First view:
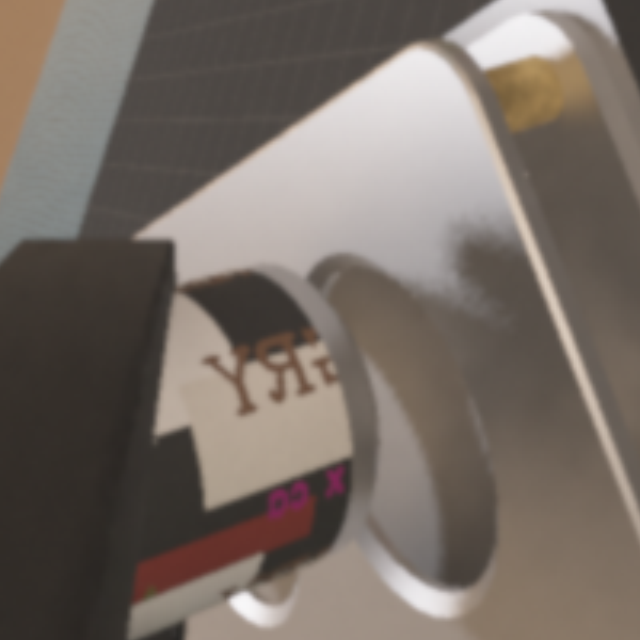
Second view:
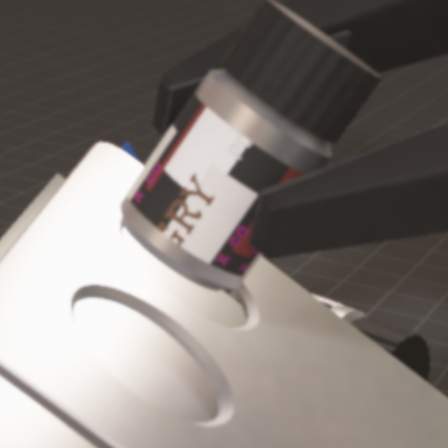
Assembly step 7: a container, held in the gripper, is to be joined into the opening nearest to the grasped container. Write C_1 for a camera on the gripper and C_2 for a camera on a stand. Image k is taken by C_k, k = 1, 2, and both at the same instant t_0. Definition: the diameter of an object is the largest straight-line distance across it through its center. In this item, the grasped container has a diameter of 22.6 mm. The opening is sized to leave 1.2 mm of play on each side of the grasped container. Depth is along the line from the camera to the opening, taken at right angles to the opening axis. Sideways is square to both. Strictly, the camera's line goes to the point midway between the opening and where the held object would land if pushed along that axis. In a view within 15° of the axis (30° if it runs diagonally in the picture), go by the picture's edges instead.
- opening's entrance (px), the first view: (386, 430)
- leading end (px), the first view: (306, 400)
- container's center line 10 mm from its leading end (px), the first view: (201, 435)
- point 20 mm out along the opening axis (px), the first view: (152, 533)
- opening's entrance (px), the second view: (190, 269)
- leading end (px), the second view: (172, 254)
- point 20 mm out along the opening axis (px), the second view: (265, 175)
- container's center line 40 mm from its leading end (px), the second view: (321, 41)
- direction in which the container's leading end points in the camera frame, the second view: [-0.57, 0.80, 0.18]
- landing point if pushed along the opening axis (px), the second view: (163, 266)
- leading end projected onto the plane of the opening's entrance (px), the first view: (333, 389)
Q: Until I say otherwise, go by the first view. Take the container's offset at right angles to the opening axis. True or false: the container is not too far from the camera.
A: False
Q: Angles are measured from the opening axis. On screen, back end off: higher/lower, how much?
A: Higher, 3°
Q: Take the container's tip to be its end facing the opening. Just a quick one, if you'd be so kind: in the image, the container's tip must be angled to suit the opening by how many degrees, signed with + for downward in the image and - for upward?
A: -3°
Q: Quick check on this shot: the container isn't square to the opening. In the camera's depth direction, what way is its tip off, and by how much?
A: Away from the camera, 8°
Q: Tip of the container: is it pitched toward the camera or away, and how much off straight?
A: Away, 8°
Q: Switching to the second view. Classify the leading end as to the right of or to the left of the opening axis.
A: left
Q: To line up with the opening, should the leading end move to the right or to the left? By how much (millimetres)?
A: right, 3.6 mm
